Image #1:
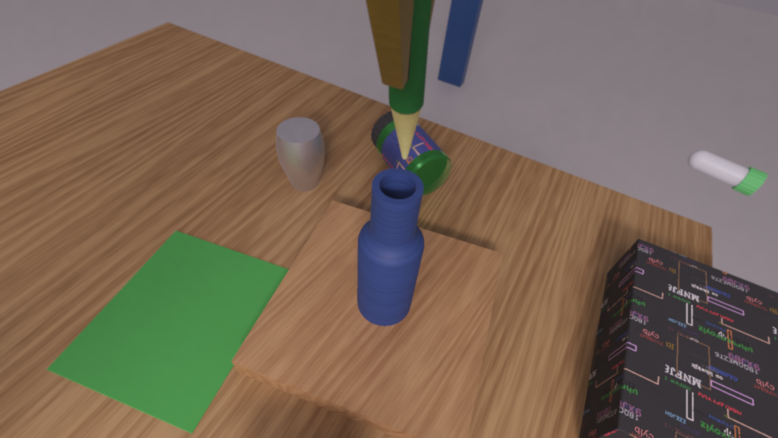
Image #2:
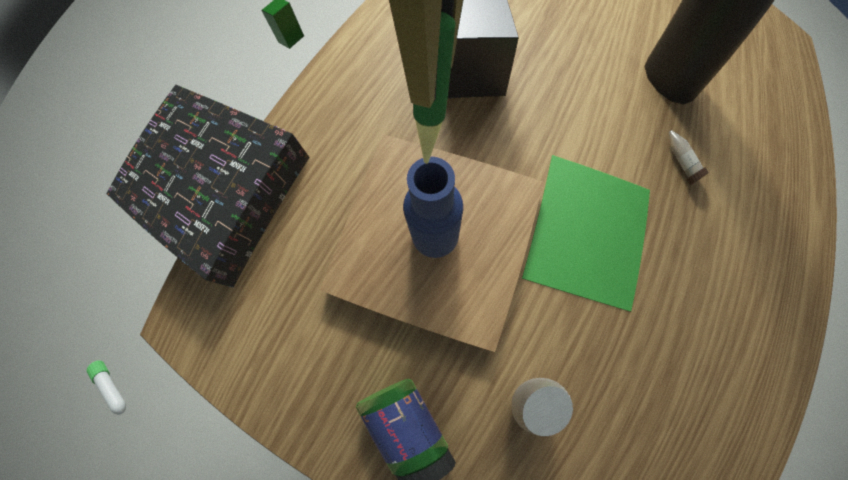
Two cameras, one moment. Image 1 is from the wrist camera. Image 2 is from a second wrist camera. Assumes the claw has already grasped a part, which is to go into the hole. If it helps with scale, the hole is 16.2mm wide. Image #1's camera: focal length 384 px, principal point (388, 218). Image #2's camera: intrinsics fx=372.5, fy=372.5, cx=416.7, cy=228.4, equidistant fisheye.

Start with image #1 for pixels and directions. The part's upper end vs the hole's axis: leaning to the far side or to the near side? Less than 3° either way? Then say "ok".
near side

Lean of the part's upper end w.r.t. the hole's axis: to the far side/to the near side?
near side

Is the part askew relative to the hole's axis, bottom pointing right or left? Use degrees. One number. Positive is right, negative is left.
4

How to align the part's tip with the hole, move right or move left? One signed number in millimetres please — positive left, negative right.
1

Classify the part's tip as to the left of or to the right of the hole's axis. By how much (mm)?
right, 1 mm
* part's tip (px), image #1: (404, 157)
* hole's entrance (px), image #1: (397, 185)
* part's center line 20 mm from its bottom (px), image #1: (405, 121)
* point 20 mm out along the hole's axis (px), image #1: (402, 149)
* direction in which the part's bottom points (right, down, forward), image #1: [0.02, 0.51, 0.86]
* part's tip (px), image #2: (426, 161)
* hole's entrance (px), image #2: (430, 178)
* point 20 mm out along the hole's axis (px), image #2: (429, 159)
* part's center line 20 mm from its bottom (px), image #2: (428, 130)
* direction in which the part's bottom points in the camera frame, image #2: [-0.02, 0.44, 0.90]
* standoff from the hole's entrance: 17 mm
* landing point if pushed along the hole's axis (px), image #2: (427, 177)
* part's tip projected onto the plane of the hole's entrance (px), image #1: (401, 186)
